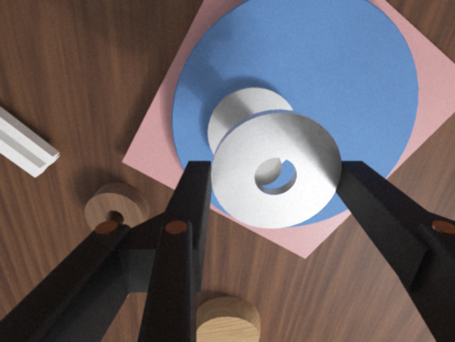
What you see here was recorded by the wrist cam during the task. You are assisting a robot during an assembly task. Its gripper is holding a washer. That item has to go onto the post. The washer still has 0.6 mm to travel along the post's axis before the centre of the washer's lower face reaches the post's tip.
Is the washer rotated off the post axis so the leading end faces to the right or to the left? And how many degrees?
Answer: 0°

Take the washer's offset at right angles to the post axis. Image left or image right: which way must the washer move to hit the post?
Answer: Image left

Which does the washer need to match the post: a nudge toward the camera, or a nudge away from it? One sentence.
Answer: It needs a nudge toward the camera.

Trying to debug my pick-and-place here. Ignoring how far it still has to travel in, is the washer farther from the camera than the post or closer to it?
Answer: Farther
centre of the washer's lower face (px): [273, 170]
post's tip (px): [262, 168]
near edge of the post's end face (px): [256, 150]
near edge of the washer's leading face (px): [255, 113]
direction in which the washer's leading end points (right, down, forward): [0.00, -0.45, 0.89]
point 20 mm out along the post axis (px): [269, 194]
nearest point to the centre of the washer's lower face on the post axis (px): [262, 168]
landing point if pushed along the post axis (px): [273, 170]
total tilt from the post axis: 1°
